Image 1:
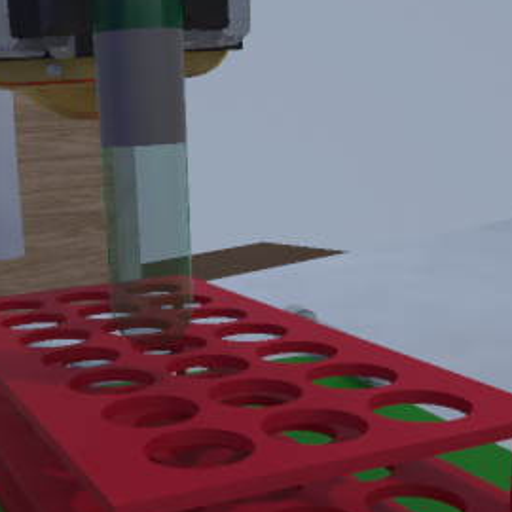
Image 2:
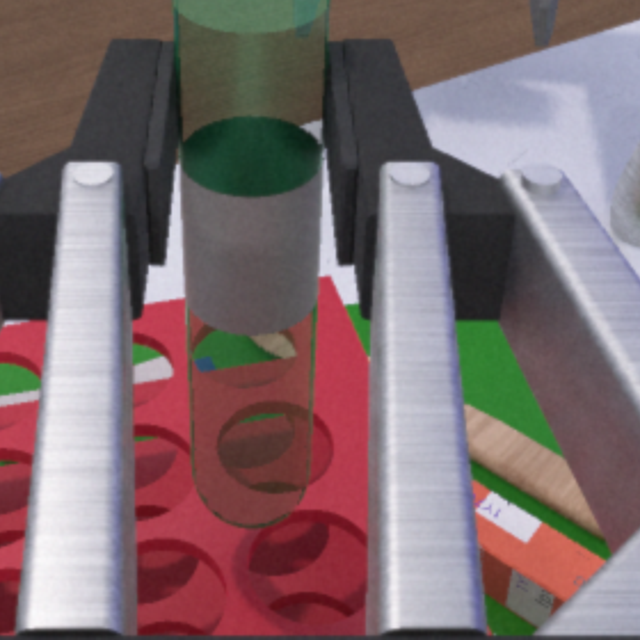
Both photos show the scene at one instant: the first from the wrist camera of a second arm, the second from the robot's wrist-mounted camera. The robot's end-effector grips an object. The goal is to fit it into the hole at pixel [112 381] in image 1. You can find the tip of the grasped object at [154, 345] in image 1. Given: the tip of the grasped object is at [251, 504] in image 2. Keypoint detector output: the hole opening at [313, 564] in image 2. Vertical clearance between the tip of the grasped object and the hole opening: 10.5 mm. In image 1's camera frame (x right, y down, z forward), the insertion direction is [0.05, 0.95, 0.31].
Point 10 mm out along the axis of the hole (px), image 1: [109, 346]
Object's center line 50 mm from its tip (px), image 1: [144, 156]
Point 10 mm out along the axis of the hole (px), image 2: [314, 529]
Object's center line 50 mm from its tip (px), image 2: [251, 302]
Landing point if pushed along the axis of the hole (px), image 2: [251, 540]
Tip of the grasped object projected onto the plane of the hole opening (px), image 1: [156, 382]
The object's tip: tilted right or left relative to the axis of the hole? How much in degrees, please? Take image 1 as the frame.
0 degrees
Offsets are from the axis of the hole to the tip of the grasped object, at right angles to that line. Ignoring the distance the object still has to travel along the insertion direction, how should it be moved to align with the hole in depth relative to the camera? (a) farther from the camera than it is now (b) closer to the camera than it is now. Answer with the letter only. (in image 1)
a
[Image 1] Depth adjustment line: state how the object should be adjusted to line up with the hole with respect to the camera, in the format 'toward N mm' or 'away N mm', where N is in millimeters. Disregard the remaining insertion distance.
away 4 mm
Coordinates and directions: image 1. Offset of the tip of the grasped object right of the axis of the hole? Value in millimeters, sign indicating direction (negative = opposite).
12
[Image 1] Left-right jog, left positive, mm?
12 mm
